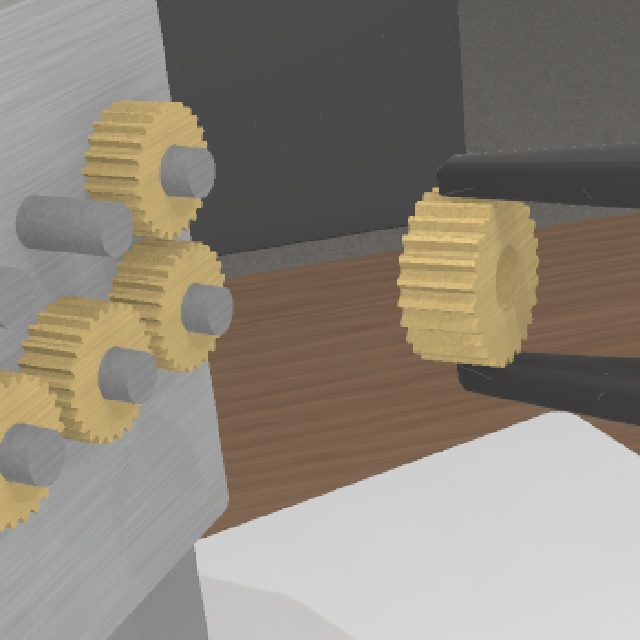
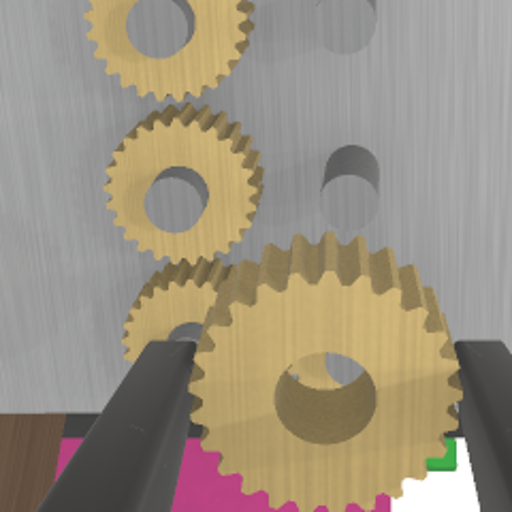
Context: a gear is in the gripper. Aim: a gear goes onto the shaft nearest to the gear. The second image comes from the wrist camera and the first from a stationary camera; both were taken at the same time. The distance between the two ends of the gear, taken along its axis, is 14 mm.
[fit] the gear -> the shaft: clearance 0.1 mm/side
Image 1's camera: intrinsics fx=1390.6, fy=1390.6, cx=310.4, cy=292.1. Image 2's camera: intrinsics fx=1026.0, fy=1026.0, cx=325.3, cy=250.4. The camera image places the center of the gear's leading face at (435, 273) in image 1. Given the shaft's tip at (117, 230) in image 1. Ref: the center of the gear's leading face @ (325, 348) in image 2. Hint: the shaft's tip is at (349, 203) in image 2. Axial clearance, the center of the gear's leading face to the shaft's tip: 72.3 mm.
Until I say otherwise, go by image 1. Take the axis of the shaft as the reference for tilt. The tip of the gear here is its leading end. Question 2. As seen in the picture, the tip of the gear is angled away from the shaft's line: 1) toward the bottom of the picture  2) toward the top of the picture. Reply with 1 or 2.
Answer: 1
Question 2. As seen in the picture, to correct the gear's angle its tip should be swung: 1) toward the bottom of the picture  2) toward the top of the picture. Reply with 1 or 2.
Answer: 2
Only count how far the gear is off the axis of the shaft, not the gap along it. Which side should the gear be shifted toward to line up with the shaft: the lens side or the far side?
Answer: the far side
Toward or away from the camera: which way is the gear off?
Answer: Toward the camera
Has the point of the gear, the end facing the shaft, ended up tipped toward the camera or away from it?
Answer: Away from it
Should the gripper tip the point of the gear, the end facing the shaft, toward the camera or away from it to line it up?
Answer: Toward the camera
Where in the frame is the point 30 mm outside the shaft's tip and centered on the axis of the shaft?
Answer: (243, 242)
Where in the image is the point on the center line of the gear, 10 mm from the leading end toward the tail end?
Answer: (486, 277)
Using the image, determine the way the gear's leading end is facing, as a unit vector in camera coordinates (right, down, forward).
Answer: [-0.87, -0.06, 0.49]
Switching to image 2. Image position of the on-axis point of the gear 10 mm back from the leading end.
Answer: (325, 383)
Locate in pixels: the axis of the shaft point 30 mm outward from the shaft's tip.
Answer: (343, 259)
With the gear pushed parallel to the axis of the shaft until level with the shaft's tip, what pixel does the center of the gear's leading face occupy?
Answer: (345, 181)
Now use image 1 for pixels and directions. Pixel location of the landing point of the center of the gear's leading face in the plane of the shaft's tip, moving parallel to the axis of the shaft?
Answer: (105, 240)
